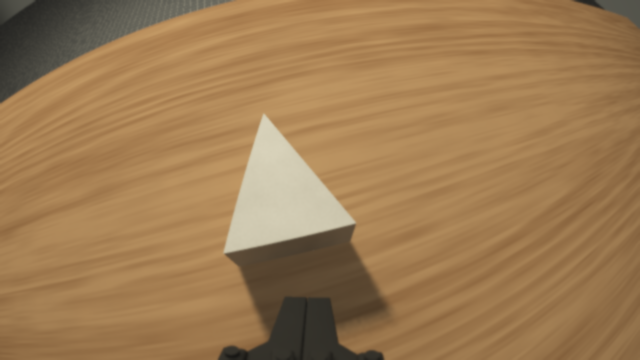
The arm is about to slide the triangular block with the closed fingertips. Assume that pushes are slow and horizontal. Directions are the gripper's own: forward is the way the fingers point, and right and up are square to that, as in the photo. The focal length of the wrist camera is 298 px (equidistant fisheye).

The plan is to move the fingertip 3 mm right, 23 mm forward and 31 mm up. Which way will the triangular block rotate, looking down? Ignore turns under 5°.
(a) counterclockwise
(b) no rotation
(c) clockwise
a
